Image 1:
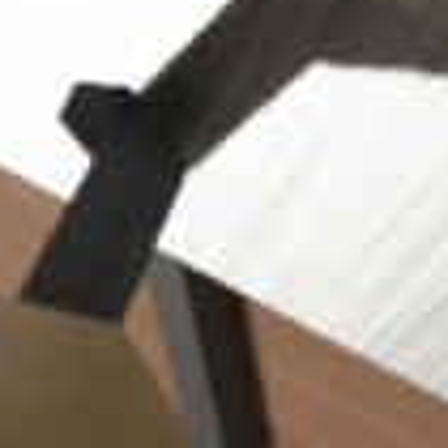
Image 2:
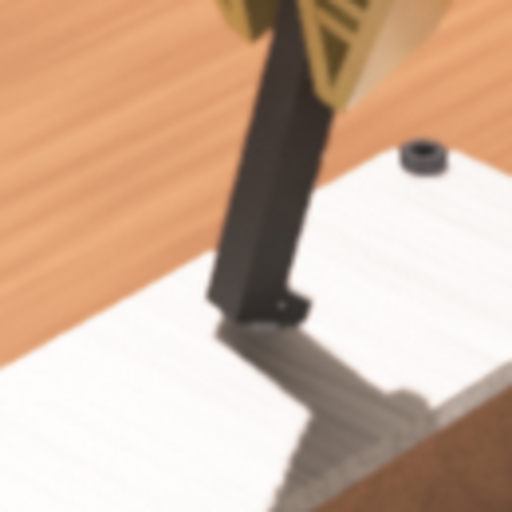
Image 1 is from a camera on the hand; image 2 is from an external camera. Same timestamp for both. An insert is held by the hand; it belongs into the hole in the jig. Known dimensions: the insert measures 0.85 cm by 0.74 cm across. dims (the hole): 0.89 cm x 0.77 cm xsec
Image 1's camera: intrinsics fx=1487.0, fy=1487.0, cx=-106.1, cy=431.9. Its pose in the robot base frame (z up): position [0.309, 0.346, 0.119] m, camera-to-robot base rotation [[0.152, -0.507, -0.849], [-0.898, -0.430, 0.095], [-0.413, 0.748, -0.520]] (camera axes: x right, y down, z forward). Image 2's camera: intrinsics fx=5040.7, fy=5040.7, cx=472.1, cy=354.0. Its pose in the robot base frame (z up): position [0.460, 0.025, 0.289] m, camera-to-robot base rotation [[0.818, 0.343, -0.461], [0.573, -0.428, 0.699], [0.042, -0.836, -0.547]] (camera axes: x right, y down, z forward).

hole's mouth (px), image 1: [109, 123]
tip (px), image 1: [140, 163]
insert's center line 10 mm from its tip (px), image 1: [109, 226]
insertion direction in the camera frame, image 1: [0.41, -0.75, 0.52]
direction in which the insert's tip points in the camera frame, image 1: [0.36, -0.61, 0.70]
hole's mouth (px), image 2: [270, 305]
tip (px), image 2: [244, 299]
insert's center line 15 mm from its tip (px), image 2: [275, 181]
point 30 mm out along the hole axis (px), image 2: [276, 32]
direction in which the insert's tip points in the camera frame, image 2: [-0.22, 0.73, 0.65]
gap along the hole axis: 2.4 mm
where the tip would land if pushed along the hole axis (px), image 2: [243, 321]
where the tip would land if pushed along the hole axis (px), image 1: [149, 144]
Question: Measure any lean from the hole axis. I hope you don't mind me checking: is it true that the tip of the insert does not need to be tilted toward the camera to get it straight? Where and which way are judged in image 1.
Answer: No
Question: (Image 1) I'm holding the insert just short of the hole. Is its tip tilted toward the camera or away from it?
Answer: Away from the camera.
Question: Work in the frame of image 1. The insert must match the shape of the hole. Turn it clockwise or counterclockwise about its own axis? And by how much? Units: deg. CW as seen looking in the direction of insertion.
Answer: 0.2 deg counterclockwise
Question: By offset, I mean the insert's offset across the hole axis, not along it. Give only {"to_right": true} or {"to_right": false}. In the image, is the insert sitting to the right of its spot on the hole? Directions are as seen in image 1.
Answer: {"to_right": true}
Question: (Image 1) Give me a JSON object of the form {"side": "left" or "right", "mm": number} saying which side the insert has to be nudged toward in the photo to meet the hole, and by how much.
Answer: {"side": "left", "mm": 3.8}
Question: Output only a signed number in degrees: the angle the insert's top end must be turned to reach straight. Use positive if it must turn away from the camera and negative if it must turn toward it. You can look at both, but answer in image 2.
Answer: 8.6
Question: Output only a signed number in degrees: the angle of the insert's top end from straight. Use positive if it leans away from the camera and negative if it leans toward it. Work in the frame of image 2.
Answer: -8.6
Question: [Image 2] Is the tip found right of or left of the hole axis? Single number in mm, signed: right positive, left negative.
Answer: -2.5
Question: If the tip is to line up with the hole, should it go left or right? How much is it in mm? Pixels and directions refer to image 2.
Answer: 2.5 mm right
